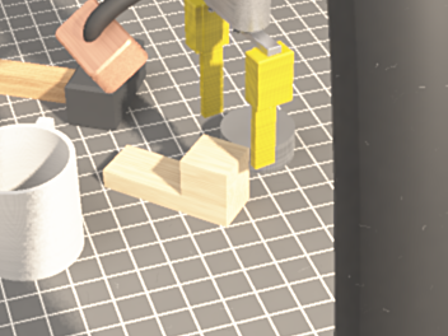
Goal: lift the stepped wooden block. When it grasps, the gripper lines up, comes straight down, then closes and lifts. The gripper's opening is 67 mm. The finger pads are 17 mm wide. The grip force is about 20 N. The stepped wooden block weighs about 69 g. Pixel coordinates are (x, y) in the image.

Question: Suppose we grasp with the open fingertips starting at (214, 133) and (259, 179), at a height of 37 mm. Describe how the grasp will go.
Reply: It slips out as the fingers close.
